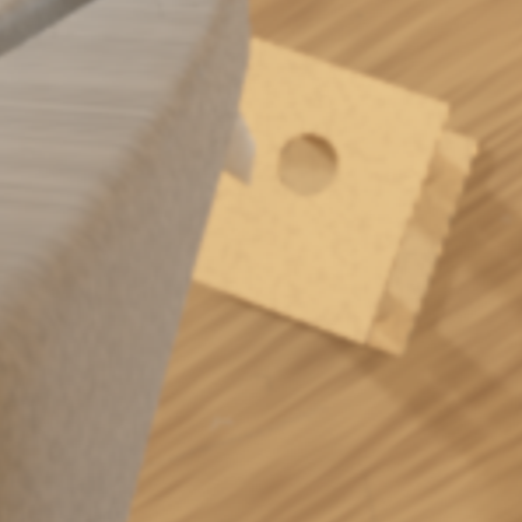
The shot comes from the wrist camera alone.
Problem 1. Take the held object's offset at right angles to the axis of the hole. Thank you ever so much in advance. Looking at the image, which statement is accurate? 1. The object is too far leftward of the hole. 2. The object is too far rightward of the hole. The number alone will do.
1
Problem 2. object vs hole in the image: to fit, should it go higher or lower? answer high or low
high
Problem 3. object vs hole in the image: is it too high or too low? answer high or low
low
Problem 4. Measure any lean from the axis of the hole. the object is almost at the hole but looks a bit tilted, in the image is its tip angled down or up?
its tip is angled down.
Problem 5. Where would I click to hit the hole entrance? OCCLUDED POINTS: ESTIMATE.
(307, 164)
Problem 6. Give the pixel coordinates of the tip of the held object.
(248, 183)
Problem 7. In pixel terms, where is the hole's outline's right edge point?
(338, 165)
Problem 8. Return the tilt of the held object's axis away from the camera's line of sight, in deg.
30.5°
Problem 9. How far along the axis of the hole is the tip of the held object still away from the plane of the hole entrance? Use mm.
21 mm
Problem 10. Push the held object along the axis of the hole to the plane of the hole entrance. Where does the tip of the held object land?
(294, 211)
